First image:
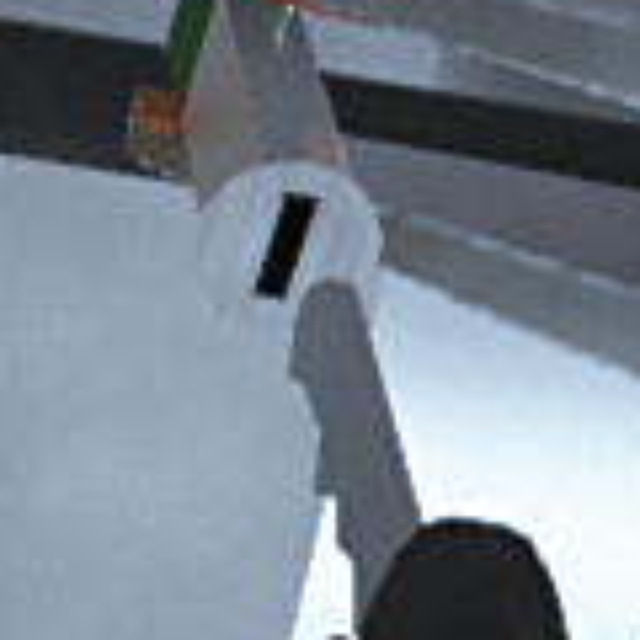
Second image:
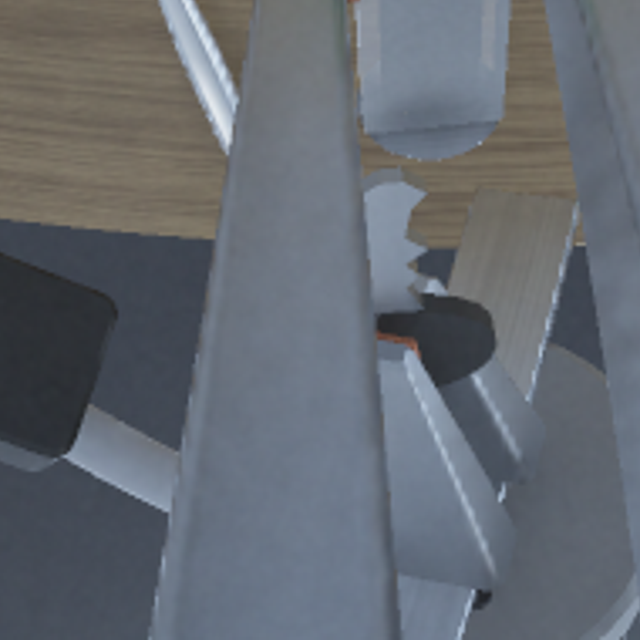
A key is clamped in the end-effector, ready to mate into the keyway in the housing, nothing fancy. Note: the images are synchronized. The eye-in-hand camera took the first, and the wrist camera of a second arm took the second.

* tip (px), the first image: (313, 309)
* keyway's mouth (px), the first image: (285, 246)
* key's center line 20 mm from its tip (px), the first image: (359, 484)
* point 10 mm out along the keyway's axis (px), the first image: (303, 317)
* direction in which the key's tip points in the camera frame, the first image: [-0.07, -0.43, 0.90]
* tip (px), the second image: (390, 175)
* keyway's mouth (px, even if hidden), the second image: (430, 100)
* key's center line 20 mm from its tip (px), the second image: (392, 261)
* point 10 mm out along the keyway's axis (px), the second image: (429, 153)
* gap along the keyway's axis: 16 mm
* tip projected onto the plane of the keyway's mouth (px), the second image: (387, 94)
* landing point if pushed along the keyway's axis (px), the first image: (284, 196)
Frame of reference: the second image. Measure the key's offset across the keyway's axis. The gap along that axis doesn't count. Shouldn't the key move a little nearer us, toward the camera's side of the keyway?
Yes
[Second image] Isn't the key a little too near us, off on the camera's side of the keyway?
No
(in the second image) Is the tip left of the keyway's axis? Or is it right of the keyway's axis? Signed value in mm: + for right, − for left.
-4
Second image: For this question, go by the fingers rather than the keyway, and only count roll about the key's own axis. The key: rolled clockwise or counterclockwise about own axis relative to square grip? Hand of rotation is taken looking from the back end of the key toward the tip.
clockwise
